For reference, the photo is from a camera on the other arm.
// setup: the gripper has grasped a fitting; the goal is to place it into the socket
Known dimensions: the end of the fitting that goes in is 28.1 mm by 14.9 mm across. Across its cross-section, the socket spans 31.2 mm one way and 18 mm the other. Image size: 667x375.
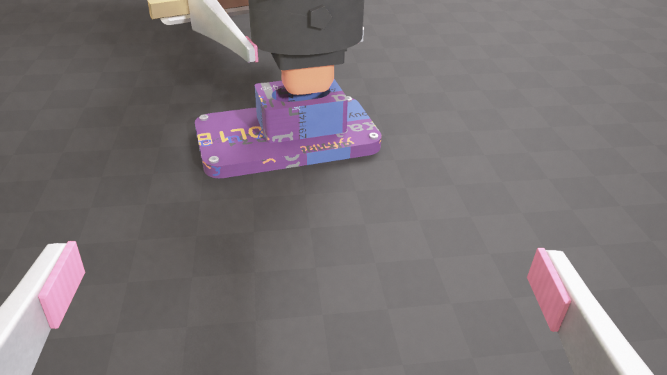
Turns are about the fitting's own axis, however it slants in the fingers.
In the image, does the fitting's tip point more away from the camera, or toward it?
Away
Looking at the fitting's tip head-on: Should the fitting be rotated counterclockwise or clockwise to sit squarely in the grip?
Clockwise
